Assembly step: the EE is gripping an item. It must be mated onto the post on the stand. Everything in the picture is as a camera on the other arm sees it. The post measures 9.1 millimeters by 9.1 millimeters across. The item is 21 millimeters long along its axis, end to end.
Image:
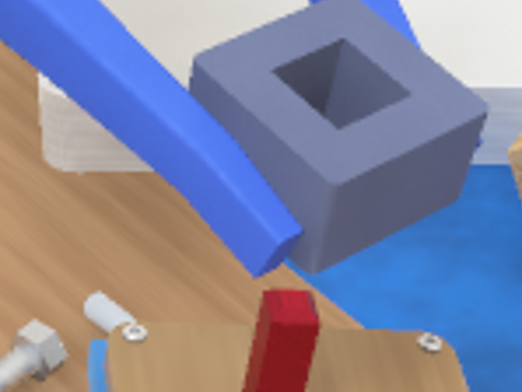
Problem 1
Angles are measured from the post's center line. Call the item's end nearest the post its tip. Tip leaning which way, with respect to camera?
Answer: Away from the camera.
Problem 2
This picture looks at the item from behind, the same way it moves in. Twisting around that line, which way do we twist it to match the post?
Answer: Clockwise.
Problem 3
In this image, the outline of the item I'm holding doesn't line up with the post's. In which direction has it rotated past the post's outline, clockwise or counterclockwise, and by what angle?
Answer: Counterclockwise, 33.9°.
